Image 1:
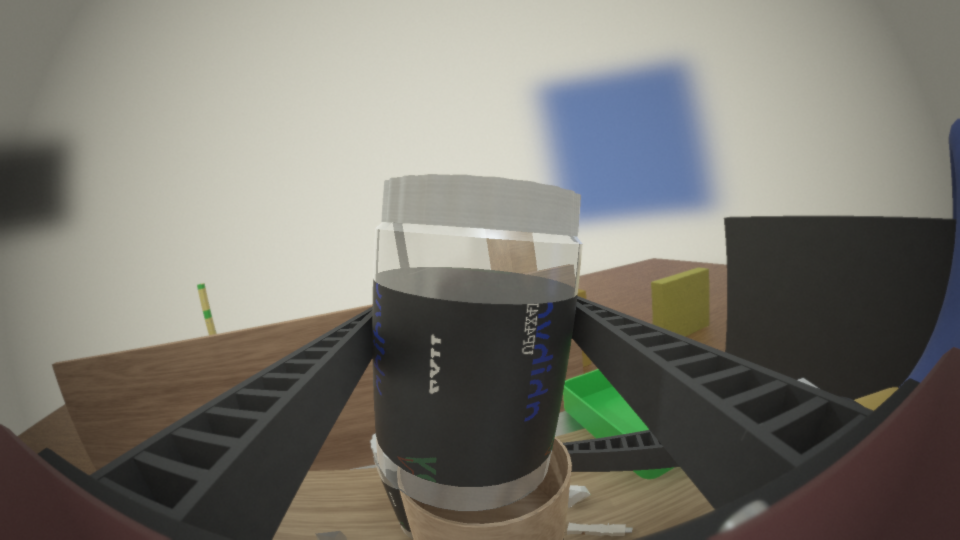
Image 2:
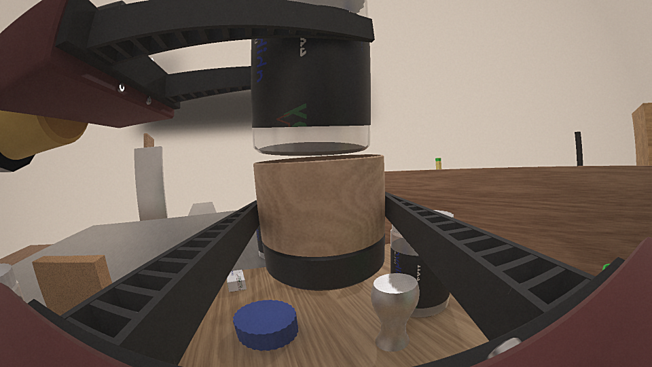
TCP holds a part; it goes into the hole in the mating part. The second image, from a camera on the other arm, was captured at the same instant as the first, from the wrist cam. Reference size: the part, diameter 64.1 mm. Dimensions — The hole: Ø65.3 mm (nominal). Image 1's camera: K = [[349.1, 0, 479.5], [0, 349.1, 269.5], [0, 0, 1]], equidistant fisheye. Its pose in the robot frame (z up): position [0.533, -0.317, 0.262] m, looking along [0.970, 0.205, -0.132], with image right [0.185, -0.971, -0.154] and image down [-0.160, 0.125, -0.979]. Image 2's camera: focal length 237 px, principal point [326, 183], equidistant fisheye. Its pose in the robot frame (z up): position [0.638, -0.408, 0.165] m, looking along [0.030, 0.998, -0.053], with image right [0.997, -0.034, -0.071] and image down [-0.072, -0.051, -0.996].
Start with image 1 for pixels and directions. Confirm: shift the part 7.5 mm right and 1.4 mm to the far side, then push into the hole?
Not yet. Swing the part's rear end 8° left, pivoting on its leading end. Then make that move, and push it straight in.
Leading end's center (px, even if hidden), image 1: [463, 455]
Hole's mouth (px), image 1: [483, 462]
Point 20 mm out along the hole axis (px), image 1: [480, 421]
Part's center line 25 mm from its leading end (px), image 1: [467, 399]
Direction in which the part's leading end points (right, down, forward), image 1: [-0.07, 0.99, 0.12]
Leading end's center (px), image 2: [311, 147]
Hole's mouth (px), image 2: [318, 157]
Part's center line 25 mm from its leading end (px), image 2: [310, 101]
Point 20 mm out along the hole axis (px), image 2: [316, 120]
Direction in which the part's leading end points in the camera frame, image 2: [0.01, 0.96, 0.27]
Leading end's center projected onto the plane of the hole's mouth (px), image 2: [312, 157]
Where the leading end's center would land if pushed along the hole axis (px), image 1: [464, 466]
